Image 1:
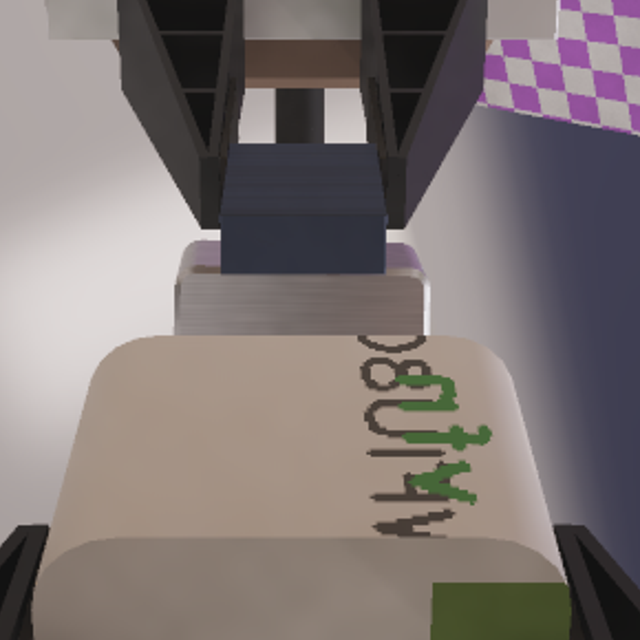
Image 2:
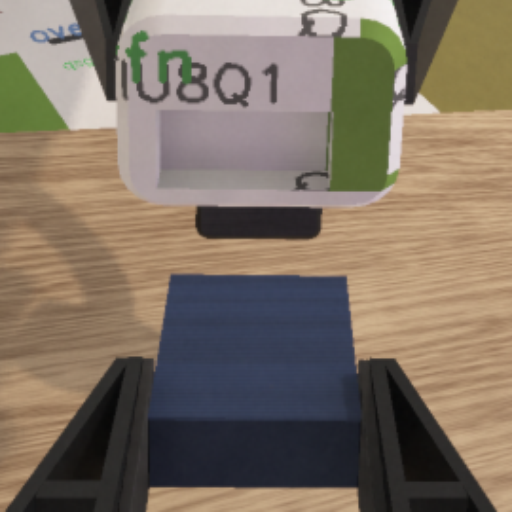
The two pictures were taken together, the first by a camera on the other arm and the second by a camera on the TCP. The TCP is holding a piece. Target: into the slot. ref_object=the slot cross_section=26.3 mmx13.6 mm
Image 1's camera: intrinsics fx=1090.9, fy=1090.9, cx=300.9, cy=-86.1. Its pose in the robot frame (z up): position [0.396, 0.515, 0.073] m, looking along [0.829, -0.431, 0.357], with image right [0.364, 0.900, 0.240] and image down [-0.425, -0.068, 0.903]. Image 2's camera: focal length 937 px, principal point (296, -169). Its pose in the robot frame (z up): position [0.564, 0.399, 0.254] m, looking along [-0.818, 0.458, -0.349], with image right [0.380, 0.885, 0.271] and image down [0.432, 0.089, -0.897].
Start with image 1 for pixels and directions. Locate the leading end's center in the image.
(303, 245)

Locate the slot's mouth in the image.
(279, 415)

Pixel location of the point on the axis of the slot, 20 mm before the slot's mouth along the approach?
(282, 298)

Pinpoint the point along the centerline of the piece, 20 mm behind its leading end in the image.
(302, 173)

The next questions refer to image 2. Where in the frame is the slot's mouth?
(244, 150)

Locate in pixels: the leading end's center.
(258, 304)

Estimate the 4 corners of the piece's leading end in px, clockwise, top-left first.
(170, 273), (346, 274), (343, 334), (170, 333)

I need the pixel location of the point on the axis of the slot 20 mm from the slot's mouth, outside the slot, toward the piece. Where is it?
(239, 243)

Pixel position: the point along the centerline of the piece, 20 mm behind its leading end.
(254, 446)

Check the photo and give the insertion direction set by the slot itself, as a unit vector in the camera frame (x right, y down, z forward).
[-0.02, -0.27, 0.96]

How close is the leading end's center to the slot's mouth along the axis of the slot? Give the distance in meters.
0.028 m

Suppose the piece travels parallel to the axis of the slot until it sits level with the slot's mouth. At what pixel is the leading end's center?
(261, 164)

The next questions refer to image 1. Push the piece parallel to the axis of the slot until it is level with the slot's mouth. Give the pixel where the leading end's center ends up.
(303, 397)

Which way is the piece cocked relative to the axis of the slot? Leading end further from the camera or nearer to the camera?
Nearer

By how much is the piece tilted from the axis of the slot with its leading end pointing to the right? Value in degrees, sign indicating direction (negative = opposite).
0

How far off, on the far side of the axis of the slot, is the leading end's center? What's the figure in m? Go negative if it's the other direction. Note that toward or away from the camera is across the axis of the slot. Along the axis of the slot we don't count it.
-0.002
